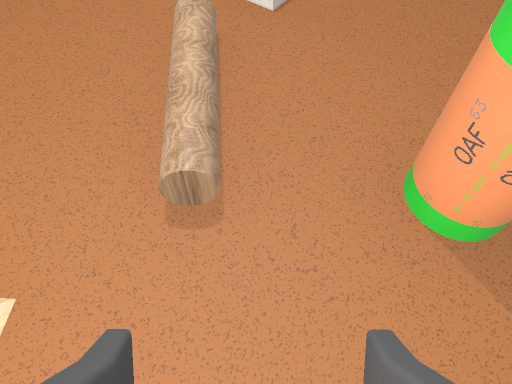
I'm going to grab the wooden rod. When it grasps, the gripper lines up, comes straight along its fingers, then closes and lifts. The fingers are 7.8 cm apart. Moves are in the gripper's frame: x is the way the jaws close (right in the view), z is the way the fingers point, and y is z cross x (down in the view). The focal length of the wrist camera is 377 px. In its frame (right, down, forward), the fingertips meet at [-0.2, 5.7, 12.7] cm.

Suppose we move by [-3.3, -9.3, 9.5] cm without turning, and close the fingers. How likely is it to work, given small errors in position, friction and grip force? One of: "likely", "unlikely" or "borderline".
unlikely

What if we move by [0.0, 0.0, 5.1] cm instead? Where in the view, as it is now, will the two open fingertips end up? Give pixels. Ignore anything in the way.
[166, 293] and [332, 294]

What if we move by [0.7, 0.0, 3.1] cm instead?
[173, 314] and [359, 314]

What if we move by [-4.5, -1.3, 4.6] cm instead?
[63, 270] and [237, 271]

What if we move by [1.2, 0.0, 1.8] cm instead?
[179, 331] and [382, 332]
